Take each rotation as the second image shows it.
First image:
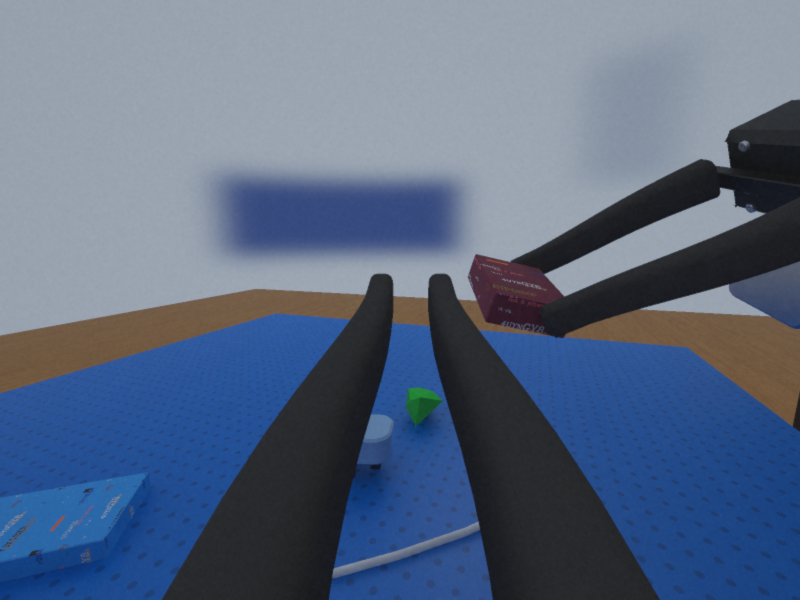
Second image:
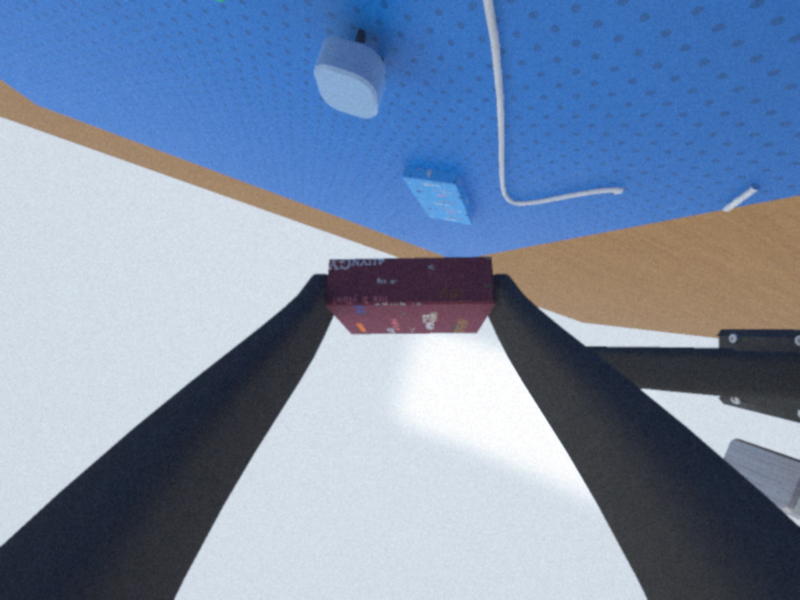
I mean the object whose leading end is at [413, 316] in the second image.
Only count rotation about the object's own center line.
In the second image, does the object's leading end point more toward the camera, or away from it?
Away
